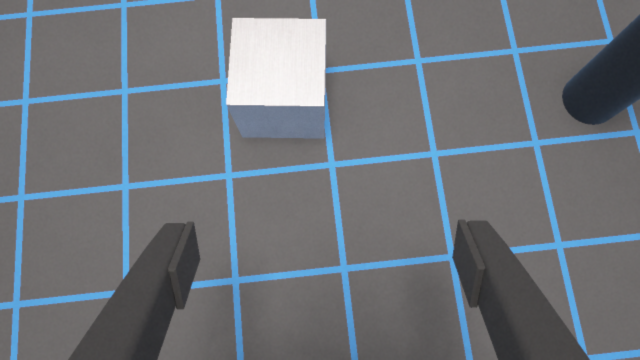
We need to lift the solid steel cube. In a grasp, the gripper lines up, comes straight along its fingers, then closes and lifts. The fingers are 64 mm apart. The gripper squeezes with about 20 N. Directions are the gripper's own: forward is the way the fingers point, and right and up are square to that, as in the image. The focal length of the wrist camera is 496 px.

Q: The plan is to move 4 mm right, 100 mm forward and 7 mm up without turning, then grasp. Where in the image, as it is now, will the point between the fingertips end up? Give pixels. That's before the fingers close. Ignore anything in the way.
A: (333, 78)

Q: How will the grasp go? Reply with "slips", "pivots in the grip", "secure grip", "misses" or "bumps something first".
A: bumps something first
